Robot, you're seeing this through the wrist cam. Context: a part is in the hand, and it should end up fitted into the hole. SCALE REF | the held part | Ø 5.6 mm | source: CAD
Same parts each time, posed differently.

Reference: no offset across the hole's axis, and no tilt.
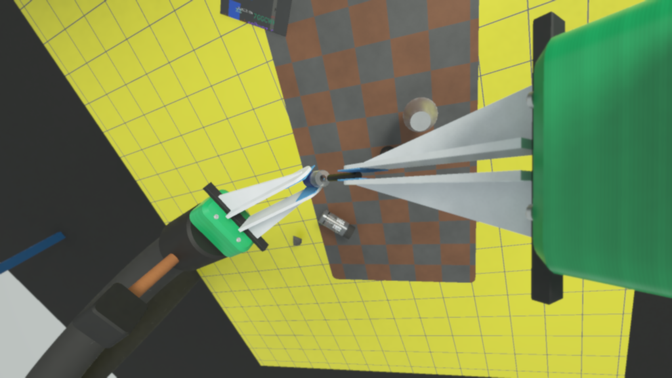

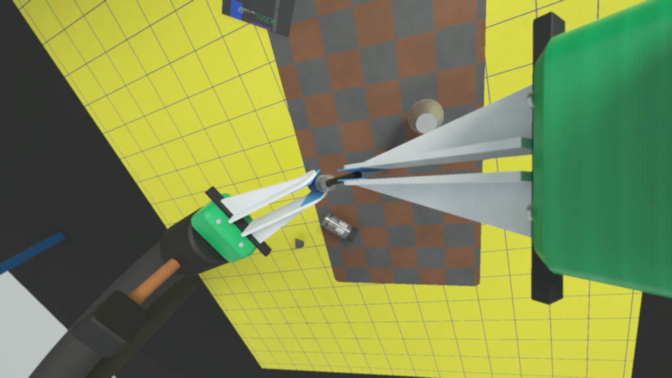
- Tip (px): (329, 182)
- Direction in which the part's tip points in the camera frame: [-0.52, 0.09, 0.85]

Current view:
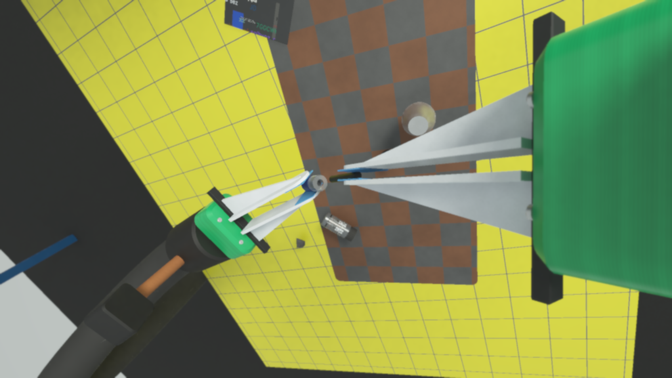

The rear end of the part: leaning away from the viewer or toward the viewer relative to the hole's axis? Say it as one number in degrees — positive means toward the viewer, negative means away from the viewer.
2
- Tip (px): (332, 179)
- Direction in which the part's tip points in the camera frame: [-0.47, 0.02, 0.88]

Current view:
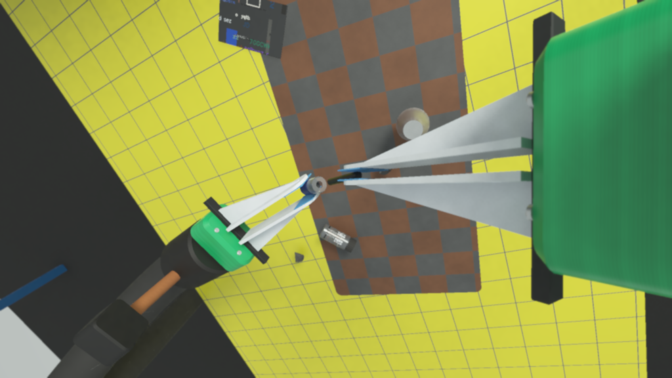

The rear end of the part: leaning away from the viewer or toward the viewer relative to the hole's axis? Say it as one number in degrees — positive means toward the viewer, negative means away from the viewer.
0
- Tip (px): (330, 181)
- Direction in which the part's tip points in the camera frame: [-0.51, 0.09, 0.85]

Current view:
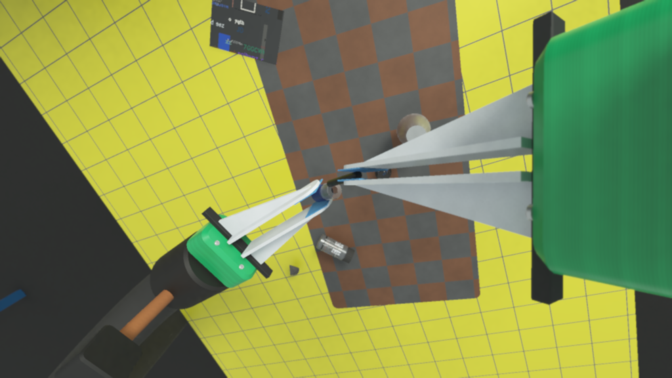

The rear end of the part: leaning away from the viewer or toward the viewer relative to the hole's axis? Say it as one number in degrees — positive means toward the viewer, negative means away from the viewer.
3
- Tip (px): (329, 183)
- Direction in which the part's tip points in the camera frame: [-0.52, 0.13, 0.84]

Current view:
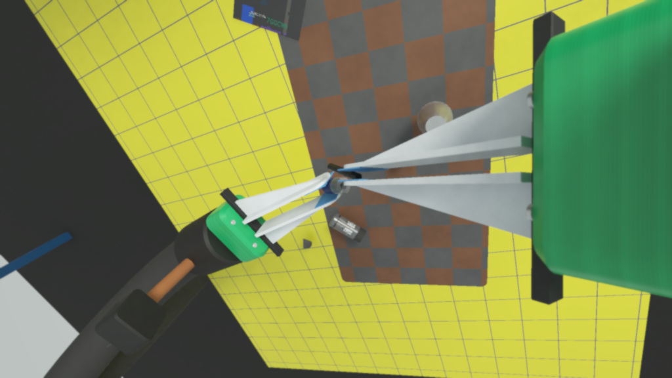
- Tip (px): (330, 166)
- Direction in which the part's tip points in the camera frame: [-0.51, -0.27, 0.82]
